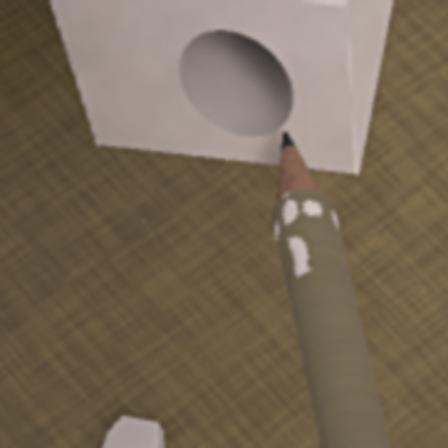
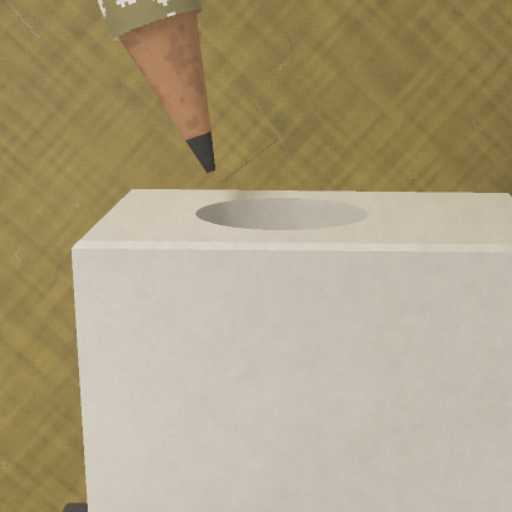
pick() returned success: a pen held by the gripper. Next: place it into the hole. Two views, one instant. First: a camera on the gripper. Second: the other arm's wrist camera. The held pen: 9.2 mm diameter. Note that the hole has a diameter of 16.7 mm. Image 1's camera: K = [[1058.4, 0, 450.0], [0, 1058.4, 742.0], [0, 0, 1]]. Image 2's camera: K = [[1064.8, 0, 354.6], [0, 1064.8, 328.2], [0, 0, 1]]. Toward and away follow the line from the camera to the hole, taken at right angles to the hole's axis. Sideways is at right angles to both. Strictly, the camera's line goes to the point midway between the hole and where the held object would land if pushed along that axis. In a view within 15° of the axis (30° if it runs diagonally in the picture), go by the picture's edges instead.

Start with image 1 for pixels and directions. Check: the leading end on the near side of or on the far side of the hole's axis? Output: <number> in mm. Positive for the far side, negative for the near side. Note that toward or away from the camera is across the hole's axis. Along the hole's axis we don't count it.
1.6
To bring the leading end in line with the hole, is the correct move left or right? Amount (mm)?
Left, 8.3 mm
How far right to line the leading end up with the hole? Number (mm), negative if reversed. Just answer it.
-8.3
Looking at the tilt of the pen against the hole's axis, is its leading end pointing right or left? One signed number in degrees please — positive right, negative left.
-19
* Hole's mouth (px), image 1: (236, 86)
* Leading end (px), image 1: (285, 134)
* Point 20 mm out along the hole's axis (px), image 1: (210, 188)
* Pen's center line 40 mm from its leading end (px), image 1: (336, 360)
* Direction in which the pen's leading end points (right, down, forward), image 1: [-0.22, -0.94, 0.27]
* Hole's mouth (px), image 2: (282, 212)
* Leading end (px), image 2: (211, 171)
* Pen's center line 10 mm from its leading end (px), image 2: (175, 73)
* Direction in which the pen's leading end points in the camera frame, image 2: [0.32, 0.92, 0.22]
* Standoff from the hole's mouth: 3.3 mm
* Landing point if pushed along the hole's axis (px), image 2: (212, 204)
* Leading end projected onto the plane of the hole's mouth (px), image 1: (289, 118)
